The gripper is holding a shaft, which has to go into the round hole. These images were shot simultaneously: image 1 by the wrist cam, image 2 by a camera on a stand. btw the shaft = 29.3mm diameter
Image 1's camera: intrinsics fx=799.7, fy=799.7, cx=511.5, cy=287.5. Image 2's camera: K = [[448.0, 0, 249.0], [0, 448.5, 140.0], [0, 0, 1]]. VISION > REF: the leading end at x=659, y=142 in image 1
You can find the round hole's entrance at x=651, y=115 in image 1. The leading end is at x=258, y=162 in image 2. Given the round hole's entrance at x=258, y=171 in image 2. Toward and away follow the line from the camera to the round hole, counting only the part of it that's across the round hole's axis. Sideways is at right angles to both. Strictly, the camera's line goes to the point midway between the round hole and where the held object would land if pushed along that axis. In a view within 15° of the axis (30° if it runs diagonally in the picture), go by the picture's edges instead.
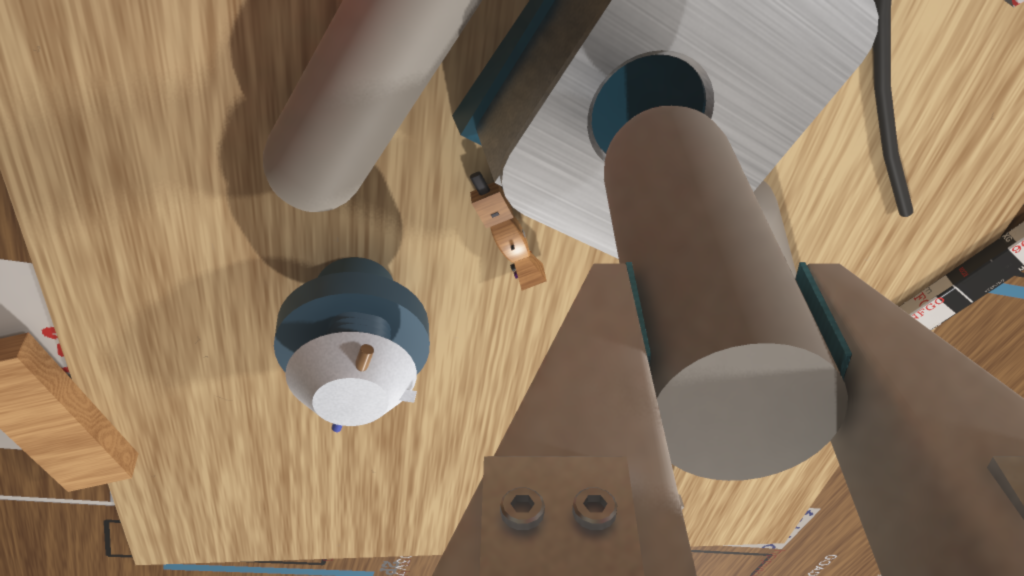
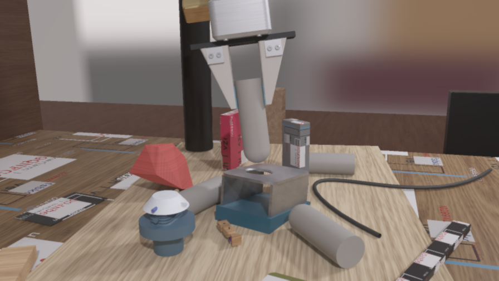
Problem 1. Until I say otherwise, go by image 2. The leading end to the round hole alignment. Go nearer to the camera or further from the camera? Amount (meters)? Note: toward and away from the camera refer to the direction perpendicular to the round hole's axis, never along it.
further, 0.0025 m

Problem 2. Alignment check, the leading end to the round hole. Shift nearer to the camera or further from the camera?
further

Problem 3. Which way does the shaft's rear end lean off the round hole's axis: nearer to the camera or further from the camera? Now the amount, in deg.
nearer, 1°

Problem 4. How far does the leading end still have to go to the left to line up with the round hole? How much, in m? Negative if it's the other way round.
-0.0011

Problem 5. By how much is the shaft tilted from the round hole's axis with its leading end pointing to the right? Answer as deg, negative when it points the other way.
11

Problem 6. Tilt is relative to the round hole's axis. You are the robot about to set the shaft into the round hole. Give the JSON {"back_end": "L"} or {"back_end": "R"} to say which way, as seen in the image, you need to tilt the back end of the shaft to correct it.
{"back_end": "R"}

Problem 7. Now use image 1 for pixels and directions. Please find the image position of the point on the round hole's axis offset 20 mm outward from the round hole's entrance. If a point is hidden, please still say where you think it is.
x=679, y=151

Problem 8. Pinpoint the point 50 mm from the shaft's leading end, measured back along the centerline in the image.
x=697, y=261

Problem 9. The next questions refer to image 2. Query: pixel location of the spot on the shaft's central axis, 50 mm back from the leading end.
x=252, y=117

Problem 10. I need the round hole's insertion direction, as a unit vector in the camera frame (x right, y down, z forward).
[-0.06, 0.99, 0.13]

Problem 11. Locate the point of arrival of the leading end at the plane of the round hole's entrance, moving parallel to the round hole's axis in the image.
x=257, y=171

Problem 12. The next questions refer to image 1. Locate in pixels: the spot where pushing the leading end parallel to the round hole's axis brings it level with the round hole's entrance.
x=645, y=124

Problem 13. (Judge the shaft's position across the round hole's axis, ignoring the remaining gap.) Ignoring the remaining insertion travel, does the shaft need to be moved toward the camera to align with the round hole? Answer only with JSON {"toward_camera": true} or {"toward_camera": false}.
{"toward_camera": true}
